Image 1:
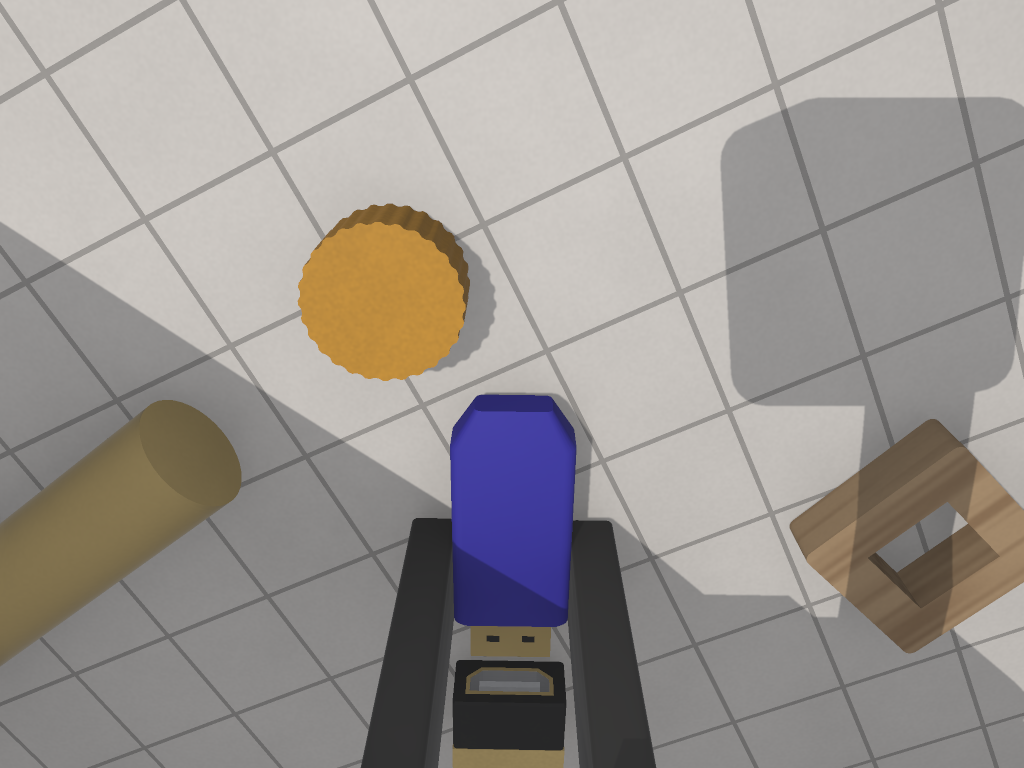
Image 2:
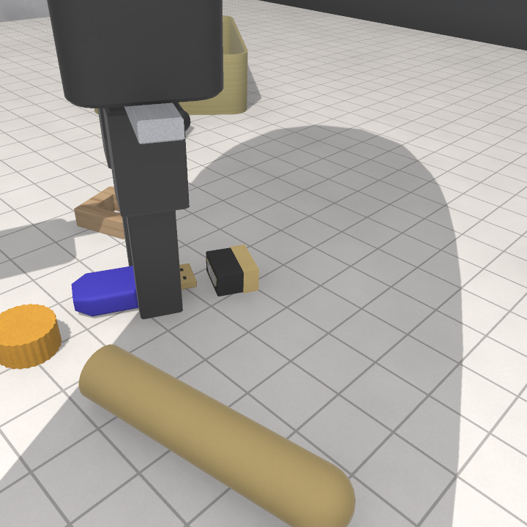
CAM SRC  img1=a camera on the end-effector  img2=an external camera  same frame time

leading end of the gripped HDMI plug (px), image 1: (510, 648)
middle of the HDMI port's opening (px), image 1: (509, 681)
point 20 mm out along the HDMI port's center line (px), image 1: (511, 594)
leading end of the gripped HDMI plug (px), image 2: (193, 276)
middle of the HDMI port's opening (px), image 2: (211, 273)
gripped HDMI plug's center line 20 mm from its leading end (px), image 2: (146, 284)
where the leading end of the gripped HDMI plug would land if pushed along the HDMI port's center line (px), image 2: (211, 273)
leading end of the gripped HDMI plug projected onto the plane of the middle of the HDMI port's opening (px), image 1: (509, 681)

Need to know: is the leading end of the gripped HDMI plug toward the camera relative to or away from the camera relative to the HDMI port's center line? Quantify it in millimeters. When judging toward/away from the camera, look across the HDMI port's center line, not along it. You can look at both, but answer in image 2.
0.1 mm toward

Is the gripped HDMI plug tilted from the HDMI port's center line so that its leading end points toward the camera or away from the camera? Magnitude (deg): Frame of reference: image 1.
0 degrees
